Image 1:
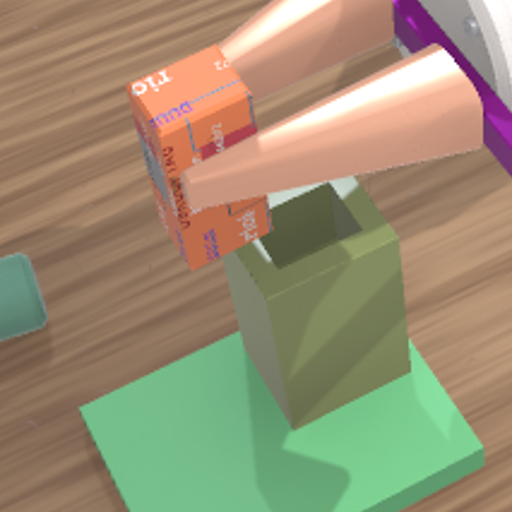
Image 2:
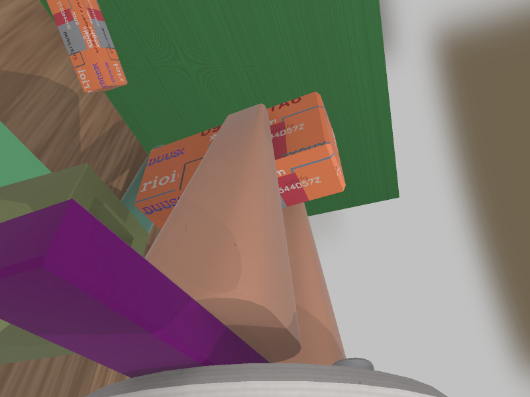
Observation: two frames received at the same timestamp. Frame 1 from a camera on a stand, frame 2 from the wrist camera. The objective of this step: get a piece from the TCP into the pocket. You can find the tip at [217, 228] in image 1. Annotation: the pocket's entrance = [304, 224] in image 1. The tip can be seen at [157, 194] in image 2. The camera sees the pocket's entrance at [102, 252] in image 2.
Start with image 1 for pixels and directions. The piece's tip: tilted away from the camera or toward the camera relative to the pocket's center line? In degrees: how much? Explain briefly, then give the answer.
If it were straight, the piece would be seen about 39° from end-on
It's seen about 35° from end-on
Its rear end leans 39 - 35 = 4° toward the camera, so its tip points away from the camera
Final answer: 4 degrees away

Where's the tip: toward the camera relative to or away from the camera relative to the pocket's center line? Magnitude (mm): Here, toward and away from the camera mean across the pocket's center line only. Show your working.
Image 1: tip at [217, 228], pocket at [304, 224]
Image 2: tip at [157, 194], pocket at [102, 252]
Let g be the gap along the axis, d the offset away from image 1's camera, and s the offset to the right in image 1
s ≈ -21.3 mm
In image 1 it looks 2.6 mm out along the axis: 0.63 g + 0.78 d + 0.03 s = 2.6
In image 2 it looks -13.7 mm across the axis (down is positive): 0.86 d + 0.51 s = -13.7
Solving: g = 9.2 mm, d = -3.3 mm
Final answer: 3.3 mm toward

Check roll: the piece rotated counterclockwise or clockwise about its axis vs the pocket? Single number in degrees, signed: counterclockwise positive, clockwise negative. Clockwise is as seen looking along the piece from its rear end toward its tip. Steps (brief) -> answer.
Across its tip, its midline runs from [180, 246] to [253, 210]
Matched to the pocket, that would run from [179, 245] to [254, 211]
So it's rolled about 2° counterclockwise
Final answer: 2

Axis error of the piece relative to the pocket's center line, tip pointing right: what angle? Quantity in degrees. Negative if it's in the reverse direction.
-1

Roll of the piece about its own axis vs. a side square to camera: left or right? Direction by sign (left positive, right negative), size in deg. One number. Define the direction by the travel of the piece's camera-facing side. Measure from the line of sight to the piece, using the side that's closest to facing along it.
-18
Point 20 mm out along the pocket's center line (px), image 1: [295, 173]
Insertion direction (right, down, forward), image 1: [0.06, 0.63, 0.77]
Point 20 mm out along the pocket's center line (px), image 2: [170, 238]
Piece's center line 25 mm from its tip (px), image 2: [232, 171]
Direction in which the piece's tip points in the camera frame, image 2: [-0.92, 0.27, 0.27]
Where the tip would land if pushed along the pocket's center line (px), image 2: [130, 201]
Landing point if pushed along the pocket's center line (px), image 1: [222, 252]

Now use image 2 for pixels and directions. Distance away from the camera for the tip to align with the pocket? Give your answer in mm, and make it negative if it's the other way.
-17.6

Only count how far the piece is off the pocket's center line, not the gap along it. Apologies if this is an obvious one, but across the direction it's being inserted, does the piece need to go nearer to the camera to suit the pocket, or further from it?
nearer
